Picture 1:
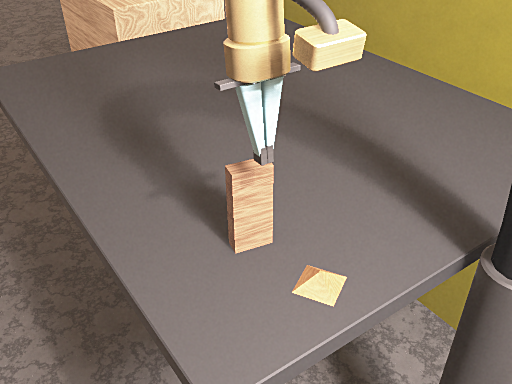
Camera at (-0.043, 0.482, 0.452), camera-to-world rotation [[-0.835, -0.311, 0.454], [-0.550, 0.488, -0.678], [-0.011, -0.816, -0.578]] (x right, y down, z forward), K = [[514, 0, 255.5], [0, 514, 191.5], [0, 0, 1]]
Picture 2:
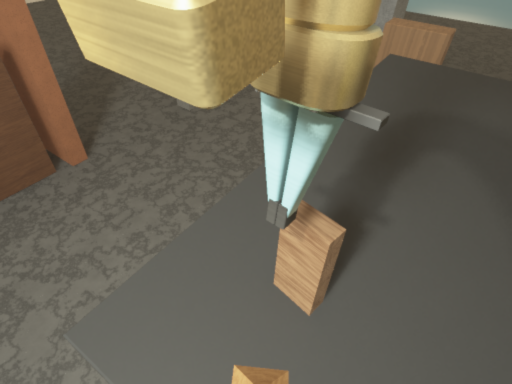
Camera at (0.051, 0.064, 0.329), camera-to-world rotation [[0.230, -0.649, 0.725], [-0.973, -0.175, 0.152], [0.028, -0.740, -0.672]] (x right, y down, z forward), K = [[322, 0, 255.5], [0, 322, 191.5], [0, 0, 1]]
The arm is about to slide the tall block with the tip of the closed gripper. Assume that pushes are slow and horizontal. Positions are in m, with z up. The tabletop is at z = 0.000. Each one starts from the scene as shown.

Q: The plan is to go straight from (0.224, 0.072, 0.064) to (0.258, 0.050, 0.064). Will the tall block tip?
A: Yes.

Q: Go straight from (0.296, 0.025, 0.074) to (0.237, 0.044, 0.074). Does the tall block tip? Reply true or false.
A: true
